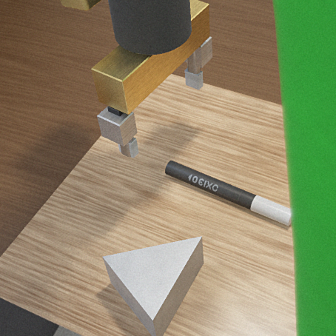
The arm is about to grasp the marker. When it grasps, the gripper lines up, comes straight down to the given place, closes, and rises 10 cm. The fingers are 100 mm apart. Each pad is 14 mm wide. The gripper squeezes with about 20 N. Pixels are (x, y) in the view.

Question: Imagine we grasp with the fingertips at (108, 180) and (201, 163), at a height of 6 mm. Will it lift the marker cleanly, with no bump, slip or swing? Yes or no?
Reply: No
